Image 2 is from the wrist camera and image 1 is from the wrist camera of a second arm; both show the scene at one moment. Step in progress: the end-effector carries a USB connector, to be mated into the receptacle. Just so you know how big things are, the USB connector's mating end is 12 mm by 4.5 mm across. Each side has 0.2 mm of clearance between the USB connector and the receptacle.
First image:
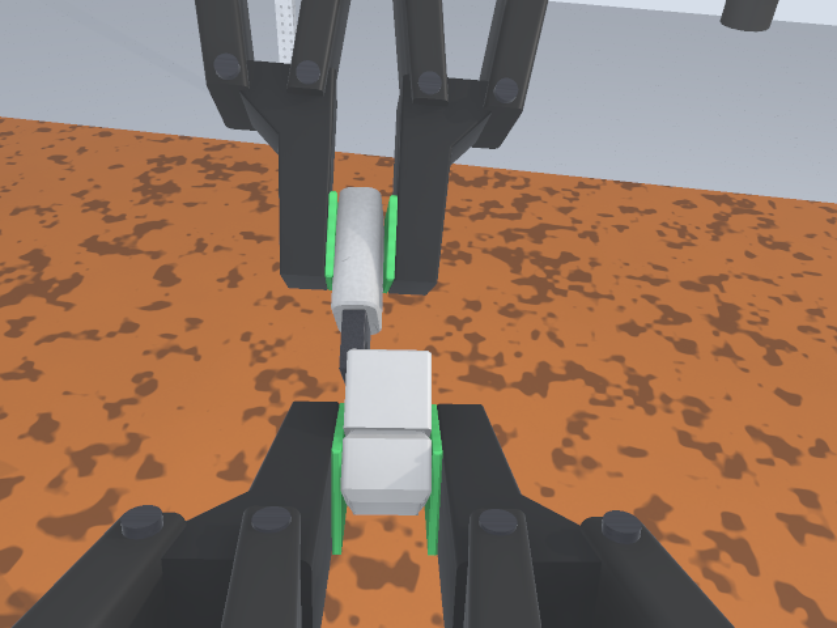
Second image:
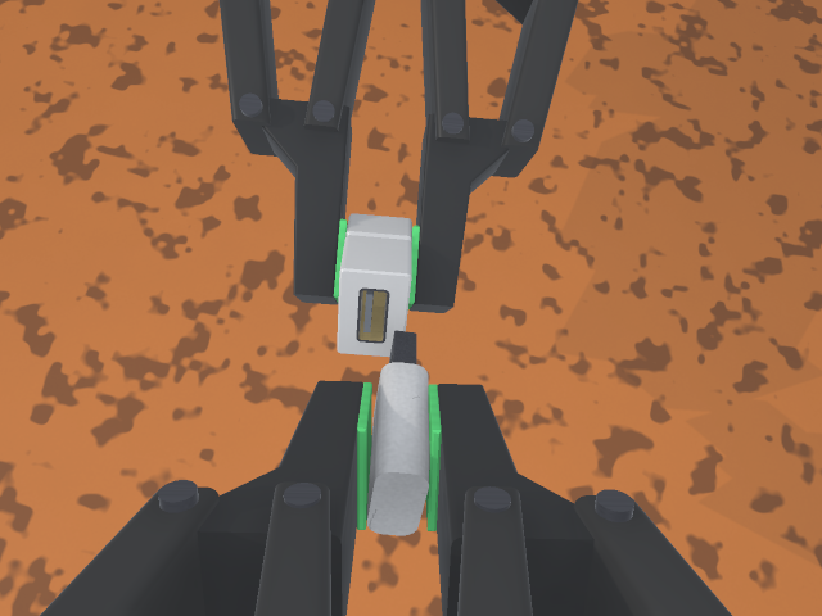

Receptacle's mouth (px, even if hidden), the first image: (389, 369)
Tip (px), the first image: (354, 379)
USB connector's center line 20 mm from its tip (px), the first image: (358, 284)
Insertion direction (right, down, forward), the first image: [-0.01, 0.92, -0.39]
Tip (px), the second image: (401, 353)
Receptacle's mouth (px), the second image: (372, 316)
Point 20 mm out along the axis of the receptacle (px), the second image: (366, 385)
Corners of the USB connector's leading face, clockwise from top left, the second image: (394, 329), (416, 332), (407, 375), (386, 373)
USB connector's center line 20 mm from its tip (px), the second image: (399, 424)
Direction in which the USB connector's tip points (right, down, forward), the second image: [0.01, -0.59, 0.80]
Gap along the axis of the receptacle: 0.6 mm
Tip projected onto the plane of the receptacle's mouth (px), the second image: (401, 351)
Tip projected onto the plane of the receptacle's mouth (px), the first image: (354, 382)
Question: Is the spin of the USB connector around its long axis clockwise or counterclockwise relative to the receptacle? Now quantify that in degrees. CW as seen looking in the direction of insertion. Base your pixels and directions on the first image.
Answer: Clockwise, 3°
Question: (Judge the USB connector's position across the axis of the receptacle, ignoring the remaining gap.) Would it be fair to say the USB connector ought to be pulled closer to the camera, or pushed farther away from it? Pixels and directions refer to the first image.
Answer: pulled
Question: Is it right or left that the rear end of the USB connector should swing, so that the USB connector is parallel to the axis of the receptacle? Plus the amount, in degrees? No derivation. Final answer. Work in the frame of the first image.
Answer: 0°
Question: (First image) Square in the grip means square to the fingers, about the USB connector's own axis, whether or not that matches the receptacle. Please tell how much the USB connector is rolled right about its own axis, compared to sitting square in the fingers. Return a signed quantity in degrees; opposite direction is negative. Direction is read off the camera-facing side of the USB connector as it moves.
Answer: -7
